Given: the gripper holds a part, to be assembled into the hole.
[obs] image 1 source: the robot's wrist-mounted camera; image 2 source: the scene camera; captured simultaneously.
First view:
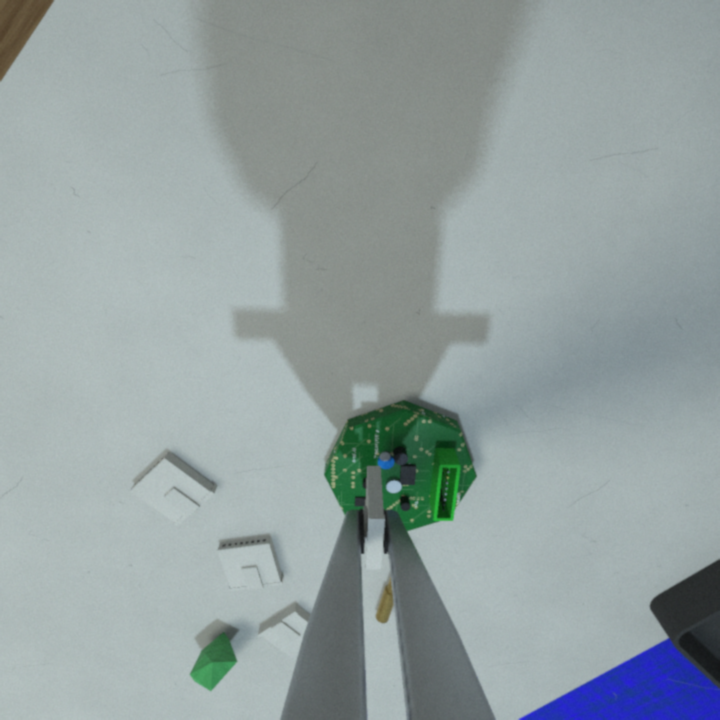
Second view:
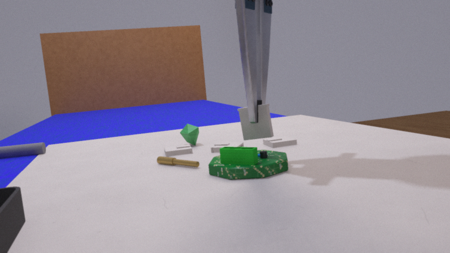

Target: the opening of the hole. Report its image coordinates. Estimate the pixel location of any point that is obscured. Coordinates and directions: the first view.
[446, 493]

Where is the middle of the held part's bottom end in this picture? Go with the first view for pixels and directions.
[372, 489]

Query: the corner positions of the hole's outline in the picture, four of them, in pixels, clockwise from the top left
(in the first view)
[442, 467], [457, 467], [450, 518], [436, 518]

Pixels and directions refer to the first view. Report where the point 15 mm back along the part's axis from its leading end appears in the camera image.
[373, 516]

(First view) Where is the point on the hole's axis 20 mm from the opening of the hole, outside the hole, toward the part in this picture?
[456, 526]

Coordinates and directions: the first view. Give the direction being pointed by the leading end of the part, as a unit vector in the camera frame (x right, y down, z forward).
[-0.01, -0.50, 0.87]

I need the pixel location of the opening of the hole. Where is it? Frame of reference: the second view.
[238, 147]

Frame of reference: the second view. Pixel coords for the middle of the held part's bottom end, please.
[258, 138]

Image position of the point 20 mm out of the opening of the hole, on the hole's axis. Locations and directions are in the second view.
[236, 123]

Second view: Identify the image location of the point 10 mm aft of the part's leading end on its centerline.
[256, 127]

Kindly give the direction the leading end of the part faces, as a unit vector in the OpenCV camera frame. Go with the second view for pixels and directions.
[0.17, 0.98, 0.07]

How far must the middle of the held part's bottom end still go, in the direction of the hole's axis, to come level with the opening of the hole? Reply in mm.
2 mm

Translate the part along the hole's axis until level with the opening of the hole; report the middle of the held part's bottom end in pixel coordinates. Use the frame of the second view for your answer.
[258, 140]

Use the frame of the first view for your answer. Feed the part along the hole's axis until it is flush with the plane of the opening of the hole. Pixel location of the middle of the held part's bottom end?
[372, 486]

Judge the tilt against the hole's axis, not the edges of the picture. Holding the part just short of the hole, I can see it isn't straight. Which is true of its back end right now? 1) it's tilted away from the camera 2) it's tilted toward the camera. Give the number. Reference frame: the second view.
1

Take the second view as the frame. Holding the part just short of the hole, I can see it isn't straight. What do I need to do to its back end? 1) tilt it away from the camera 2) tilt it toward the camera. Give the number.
2

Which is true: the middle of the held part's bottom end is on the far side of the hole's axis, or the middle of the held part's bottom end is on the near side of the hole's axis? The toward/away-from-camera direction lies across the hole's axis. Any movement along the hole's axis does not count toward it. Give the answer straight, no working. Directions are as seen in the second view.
Far side

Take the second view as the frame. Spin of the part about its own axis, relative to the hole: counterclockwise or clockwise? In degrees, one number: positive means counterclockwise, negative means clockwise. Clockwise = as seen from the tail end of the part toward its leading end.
0
